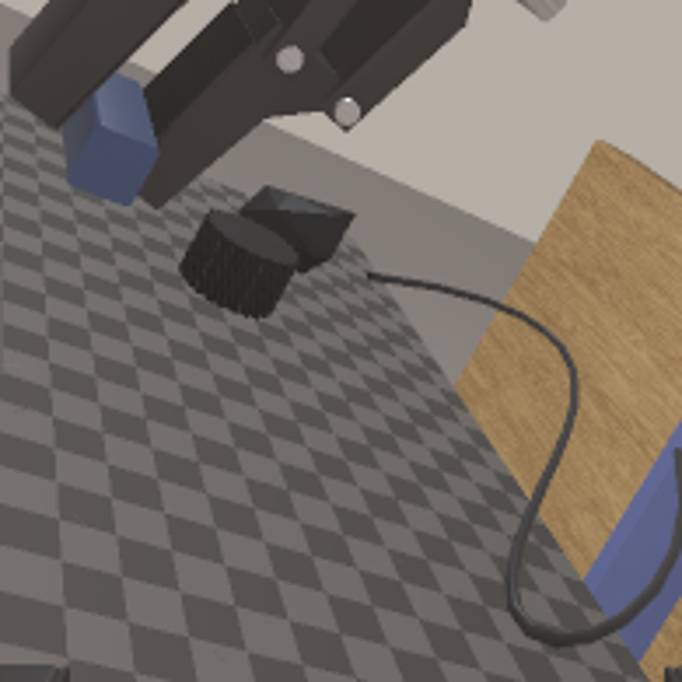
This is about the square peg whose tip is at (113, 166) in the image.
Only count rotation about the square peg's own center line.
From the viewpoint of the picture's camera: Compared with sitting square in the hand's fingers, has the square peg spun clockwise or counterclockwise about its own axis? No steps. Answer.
counterclockwise
